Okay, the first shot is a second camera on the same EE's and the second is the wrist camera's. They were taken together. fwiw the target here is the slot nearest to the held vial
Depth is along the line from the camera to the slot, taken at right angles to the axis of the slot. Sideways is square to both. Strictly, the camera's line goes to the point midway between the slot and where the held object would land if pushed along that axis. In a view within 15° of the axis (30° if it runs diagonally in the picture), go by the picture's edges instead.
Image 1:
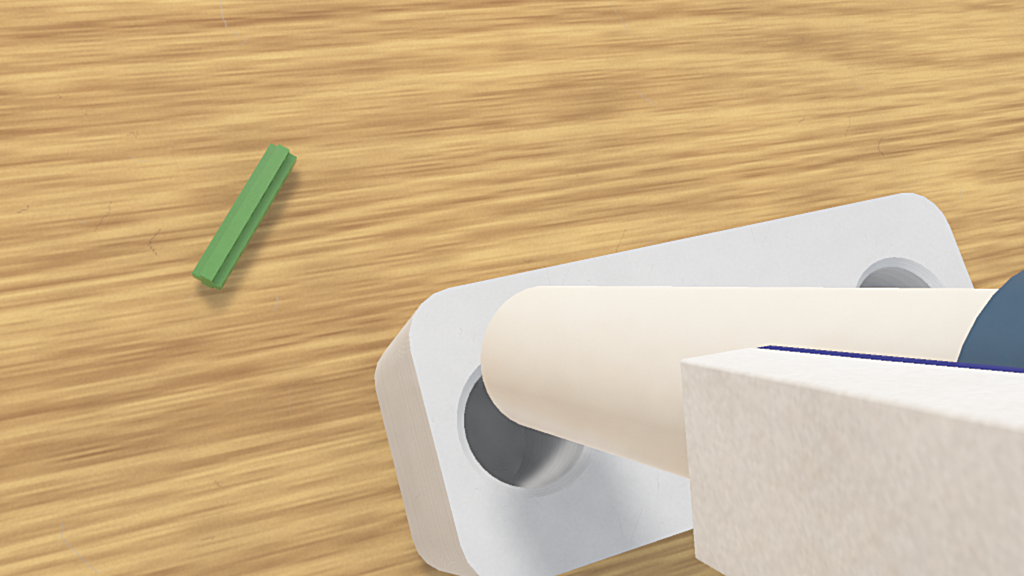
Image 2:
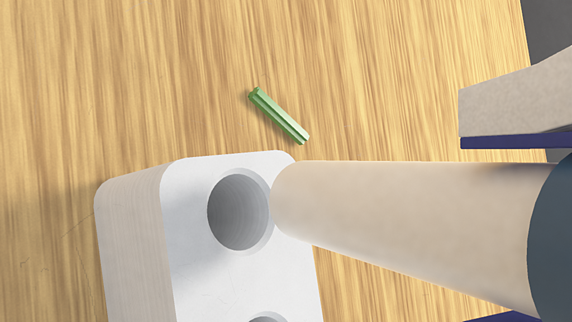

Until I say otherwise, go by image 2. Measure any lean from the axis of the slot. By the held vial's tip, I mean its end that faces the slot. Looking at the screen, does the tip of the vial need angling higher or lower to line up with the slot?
Lower
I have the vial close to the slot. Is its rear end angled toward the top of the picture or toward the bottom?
Bottom
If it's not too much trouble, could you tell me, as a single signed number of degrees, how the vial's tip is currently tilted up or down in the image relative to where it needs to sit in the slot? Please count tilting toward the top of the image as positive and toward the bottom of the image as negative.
+8°
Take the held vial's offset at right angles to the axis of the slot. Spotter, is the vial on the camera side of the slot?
No
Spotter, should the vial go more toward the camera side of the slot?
Yes
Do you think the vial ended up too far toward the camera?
No
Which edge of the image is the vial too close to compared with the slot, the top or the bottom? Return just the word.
top
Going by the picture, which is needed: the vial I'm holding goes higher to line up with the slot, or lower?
lower
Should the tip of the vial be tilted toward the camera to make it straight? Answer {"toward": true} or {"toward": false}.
{"toward": true}
